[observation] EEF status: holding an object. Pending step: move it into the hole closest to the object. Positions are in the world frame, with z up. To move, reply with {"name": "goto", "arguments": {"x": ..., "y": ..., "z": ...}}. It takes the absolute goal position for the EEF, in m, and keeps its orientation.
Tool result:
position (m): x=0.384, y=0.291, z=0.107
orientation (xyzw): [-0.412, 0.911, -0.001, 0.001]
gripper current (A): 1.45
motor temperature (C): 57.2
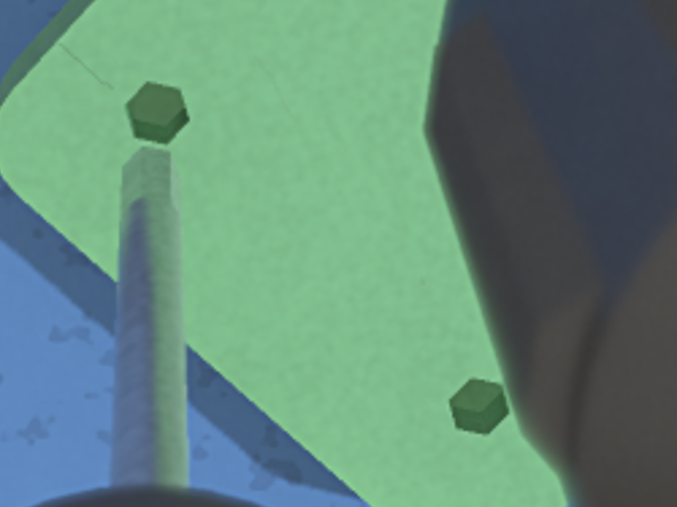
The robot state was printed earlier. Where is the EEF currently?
x=0.384, y=0.291, z=0.107
